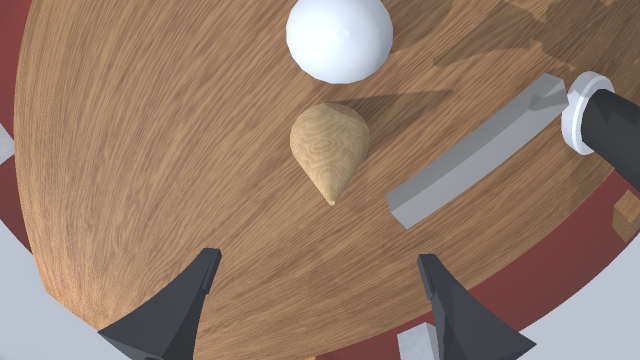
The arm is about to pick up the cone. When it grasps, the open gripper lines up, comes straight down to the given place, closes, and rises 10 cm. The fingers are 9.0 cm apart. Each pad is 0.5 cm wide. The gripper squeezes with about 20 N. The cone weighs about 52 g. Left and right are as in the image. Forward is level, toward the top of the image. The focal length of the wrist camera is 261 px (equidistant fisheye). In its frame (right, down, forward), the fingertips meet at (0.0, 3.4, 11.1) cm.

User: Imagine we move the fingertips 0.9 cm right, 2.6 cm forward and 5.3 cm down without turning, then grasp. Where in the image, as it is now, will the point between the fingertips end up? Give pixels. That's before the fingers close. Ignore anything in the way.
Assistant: (337, 149)

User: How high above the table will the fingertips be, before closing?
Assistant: 6.0 cm

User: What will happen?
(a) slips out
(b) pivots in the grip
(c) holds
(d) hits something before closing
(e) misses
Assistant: e

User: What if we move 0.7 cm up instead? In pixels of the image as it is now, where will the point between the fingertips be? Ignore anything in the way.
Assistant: (318, 270)

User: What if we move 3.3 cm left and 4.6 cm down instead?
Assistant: (264, 195)

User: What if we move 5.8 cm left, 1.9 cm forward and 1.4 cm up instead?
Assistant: (170, 243)
